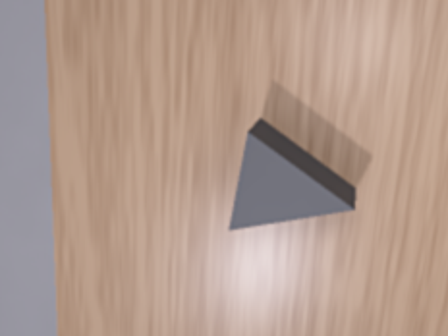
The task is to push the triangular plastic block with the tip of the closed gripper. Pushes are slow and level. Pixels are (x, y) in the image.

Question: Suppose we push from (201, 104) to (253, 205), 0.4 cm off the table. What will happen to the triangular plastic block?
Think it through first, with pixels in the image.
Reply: In the image, it goes mostly down.
The center of mass is at (282, 181). Projected to the push's height, it's at (285, 174).
The push's line passes left of the center of mass.
Pushing down, left of the center of mass, turns it counterclockwise.
Answer: It slides, and turns counterclockwise by about 25° (seen from above).
